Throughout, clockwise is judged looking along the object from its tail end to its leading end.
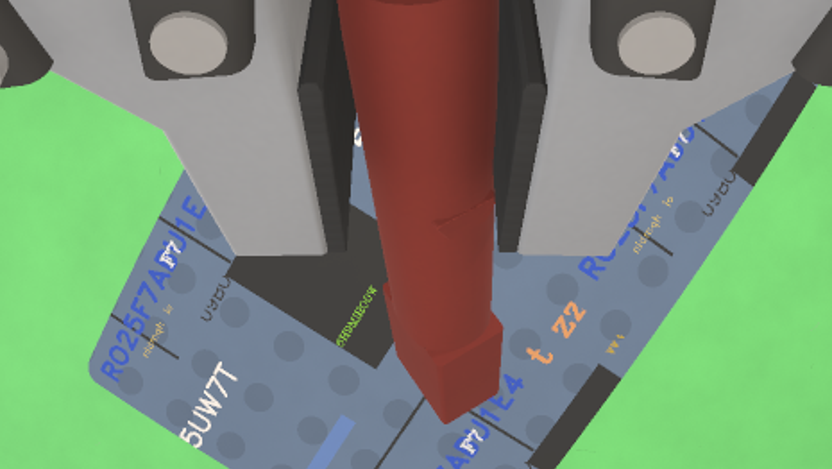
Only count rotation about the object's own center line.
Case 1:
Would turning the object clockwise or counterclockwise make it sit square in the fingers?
Clockwise
